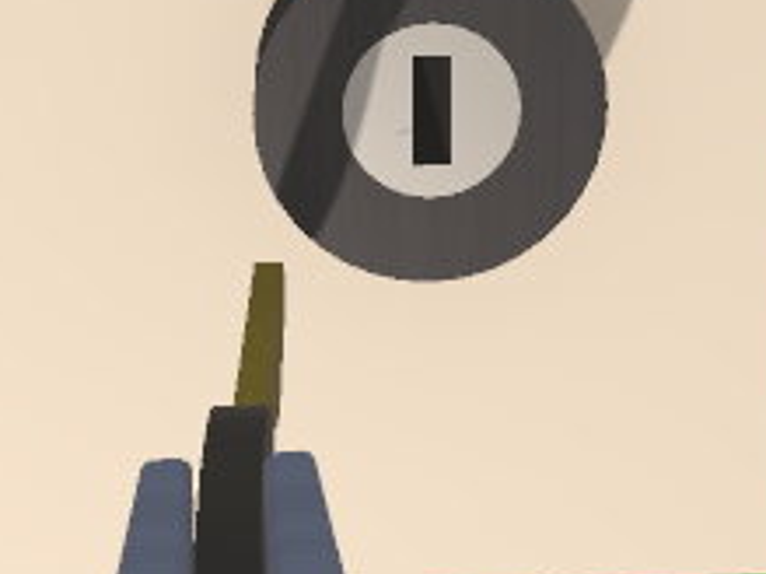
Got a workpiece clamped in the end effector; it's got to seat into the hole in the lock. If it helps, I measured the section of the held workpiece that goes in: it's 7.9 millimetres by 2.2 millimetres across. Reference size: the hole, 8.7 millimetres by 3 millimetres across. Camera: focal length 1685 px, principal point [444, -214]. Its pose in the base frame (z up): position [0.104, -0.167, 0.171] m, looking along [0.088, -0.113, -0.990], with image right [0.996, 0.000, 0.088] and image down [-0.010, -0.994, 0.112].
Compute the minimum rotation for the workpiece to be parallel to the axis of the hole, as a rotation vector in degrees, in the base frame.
[1, 2, 0]
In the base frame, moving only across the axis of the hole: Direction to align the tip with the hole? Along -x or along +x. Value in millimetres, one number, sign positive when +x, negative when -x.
12.6
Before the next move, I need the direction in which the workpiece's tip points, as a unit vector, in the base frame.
[0.03, -0.02, -1.00]
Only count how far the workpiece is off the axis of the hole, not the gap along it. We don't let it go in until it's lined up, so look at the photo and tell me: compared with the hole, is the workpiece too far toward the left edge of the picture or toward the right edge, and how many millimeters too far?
Toward the left edge, 13.8 mm
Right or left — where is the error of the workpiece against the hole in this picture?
Left
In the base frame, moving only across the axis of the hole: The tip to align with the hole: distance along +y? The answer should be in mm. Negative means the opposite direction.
14.1
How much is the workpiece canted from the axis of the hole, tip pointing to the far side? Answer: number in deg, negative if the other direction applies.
1
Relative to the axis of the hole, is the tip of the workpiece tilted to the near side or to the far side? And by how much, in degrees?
1° to the far side
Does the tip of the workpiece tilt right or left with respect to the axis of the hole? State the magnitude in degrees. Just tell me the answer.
2° right
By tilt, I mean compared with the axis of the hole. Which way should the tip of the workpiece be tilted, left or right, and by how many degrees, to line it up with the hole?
Left, 2 degrees
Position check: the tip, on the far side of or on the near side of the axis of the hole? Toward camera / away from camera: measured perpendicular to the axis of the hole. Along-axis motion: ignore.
Far side
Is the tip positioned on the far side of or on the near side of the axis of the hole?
Far side
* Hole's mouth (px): [432, 110]
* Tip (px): [271, 297]
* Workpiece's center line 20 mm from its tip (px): [256, 419]
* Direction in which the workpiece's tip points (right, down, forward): [-0.06, -0.10, 0.99]
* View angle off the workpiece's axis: 23°
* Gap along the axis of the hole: 1.5 mm
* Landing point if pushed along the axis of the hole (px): [271, 289]
